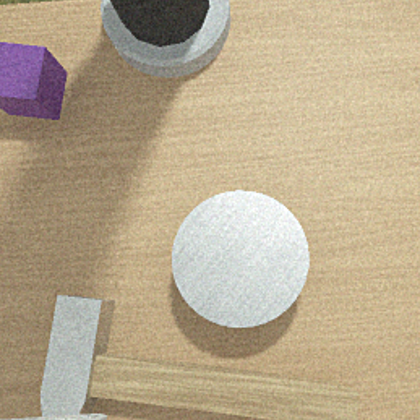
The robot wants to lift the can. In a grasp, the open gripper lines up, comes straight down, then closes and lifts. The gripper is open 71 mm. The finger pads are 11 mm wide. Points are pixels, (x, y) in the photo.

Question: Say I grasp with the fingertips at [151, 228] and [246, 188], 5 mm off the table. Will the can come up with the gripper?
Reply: No.
